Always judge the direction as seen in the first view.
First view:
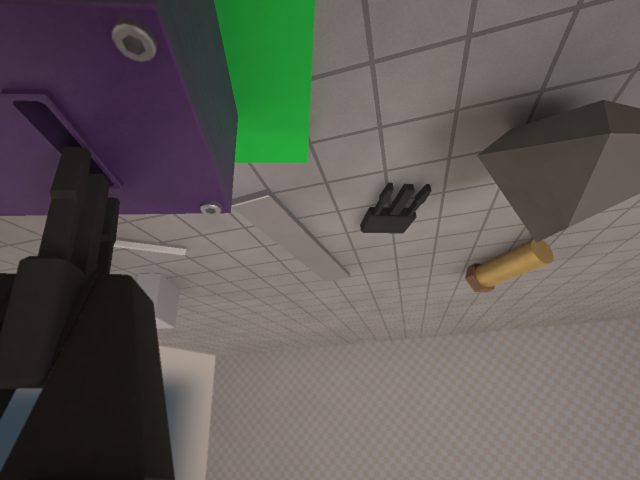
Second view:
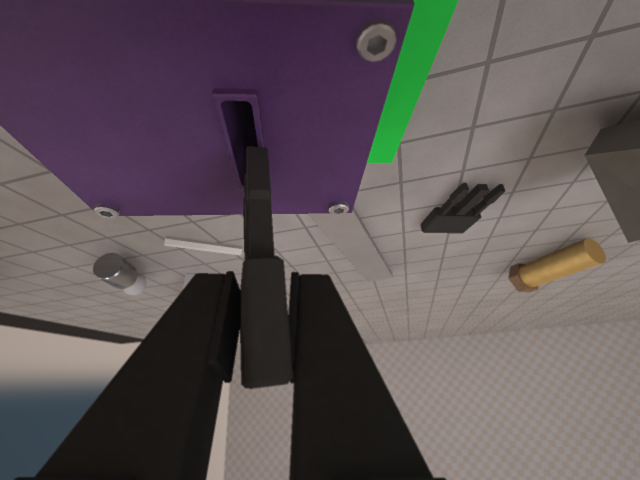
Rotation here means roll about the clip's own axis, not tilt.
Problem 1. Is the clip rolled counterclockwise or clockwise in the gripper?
Clockwise
